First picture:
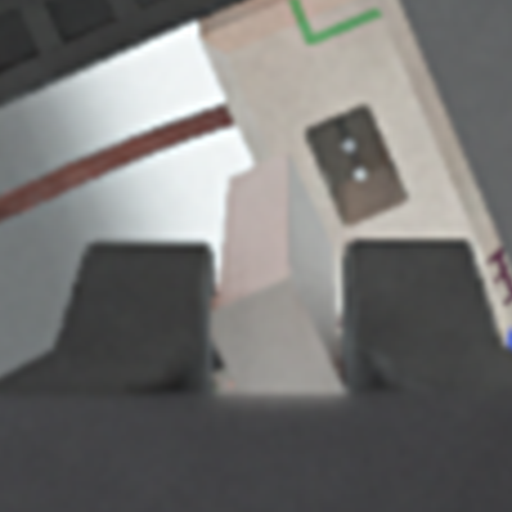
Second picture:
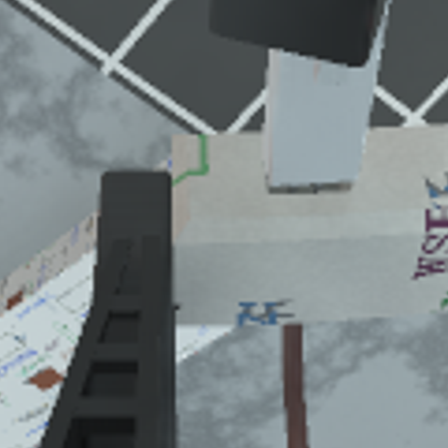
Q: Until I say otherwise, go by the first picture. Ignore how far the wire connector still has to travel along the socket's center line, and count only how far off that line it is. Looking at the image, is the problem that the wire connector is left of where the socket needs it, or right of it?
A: It's left of it.
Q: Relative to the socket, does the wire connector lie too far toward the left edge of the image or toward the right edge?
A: It lies too far toward the left edge.
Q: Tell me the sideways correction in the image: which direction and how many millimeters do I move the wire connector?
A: Right, 6.3 mm
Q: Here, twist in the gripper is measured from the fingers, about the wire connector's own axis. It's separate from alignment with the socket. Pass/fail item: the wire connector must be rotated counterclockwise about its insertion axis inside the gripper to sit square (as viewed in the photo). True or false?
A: False
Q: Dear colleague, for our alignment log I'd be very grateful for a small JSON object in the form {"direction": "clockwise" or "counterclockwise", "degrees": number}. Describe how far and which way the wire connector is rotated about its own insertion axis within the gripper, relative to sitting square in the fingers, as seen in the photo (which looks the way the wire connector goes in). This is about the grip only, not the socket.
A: {"direction": "counterclockwise", "degrees": 24}
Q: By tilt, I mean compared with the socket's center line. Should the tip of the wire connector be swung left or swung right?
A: It should be swung left.
